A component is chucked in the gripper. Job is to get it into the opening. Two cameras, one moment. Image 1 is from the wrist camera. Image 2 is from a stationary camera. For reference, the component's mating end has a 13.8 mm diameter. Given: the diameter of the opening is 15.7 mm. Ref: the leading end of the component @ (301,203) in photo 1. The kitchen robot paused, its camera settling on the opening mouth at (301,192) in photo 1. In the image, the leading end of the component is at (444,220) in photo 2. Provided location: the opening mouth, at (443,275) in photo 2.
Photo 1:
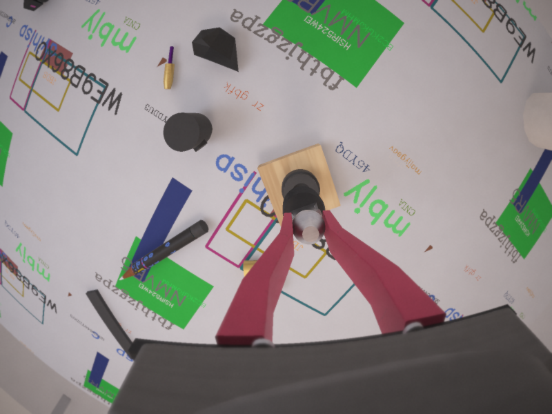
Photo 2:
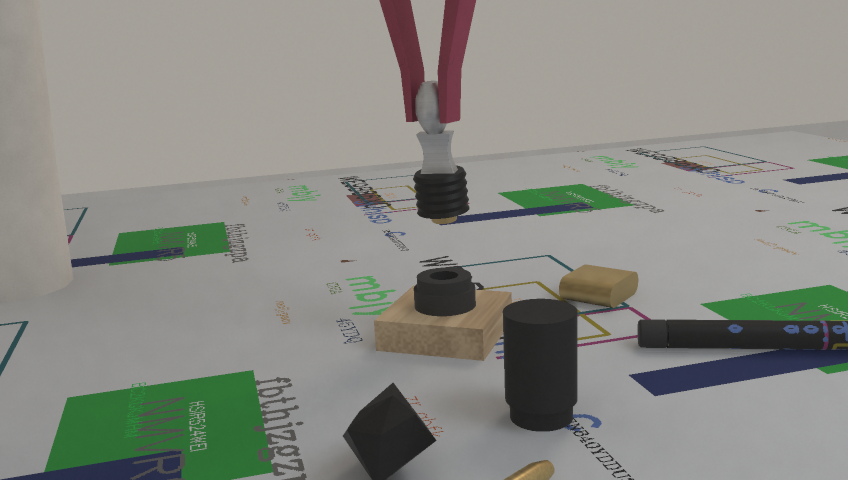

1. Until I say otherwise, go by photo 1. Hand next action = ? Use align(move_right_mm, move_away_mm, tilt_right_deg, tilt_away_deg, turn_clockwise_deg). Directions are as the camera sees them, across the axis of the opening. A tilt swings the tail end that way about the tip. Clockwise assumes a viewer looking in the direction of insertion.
align(1.7, -0.2, -1, 6, 0)
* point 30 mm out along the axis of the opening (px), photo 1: (303,202)
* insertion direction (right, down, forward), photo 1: [0.00, -0.30, 0.95]
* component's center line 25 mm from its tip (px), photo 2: (439,174)
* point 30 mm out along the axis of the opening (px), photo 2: (441,221)
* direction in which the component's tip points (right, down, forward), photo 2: [0.11, 0.94, 0.34]
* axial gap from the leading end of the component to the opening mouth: 31.0 mm
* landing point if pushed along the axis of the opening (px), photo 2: (446,275)
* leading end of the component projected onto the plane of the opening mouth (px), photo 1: (299,192)
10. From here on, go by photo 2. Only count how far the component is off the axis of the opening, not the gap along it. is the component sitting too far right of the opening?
yes
